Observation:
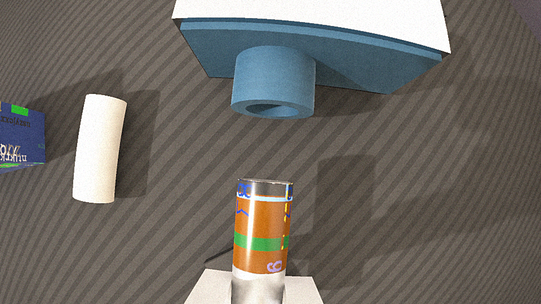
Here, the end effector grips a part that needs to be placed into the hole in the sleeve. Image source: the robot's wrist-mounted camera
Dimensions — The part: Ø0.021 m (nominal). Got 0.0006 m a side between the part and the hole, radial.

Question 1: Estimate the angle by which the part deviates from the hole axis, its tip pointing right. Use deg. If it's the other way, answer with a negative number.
0
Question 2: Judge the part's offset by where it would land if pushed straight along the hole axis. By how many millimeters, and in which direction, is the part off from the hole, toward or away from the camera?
6.7 mm toward the camera
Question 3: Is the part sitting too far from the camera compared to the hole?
No
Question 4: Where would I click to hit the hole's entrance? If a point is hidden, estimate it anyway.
(272, 110)
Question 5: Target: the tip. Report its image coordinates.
(265, 180)
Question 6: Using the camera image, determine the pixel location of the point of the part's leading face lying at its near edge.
(265, 182)
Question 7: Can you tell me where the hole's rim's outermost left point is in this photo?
(245, 108)
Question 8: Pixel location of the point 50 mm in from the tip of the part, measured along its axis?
(256, 300)
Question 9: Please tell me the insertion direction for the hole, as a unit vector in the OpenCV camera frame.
[0.08, -1.00, 0.06]
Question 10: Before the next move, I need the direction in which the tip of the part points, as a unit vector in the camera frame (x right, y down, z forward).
[0.08, -1.00, 0.06]
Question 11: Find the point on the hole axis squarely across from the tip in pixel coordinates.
(266, 179)
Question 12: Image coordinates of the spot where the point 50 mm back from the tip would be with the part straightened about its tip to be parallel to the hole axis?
(256, 300)
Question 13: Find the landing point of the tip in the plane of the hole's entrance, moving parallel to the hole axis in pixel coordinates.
(271, 106)
